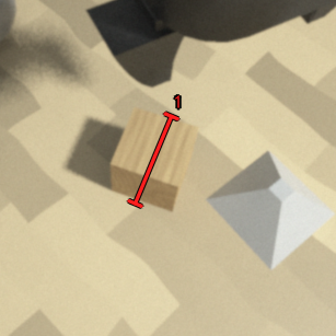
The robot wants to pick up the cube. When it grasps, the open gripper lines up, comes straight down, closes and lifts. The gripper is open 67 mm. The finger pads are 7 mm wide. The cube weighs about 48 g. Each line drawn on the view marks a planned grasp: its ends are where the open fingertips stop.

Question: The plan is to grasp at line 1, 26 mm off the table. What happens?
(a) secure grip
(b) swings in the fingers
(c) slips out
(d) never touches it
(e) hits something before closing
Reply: a
